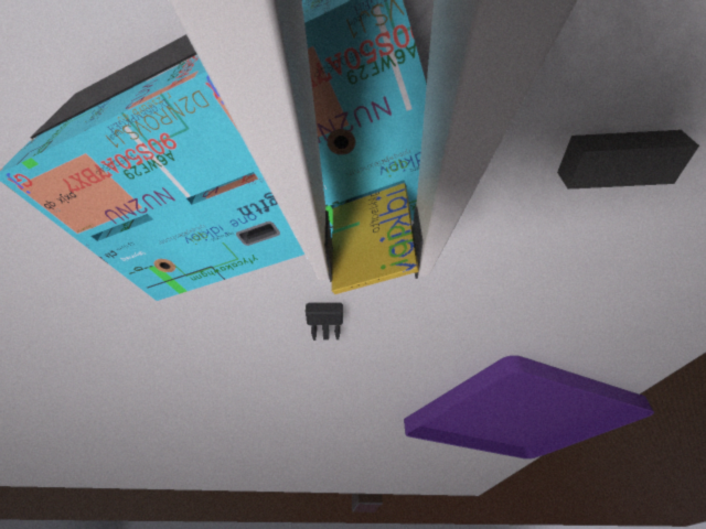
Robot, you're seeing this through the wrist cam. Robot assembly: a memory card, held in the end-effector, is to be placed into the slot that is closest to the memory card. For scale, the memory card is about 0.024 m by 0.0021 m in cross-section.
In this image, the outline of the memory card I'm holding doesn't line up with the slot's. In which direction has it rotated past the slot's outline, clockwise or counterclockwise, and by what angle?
Counterclockwise, 2°.
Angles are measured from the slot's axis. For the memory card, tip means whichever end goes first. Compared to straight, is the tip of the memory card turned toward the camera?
Yes
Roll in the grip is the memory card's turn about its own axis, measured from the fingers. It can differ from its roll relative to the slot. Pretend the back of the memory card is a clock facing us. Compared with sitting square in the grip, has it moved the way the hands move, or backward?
It has moved backward, 22°.
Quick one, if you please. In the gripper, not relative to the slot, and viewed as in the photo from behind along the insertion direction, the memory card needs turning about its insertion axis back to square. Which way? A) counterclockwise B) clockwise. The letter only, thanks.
B
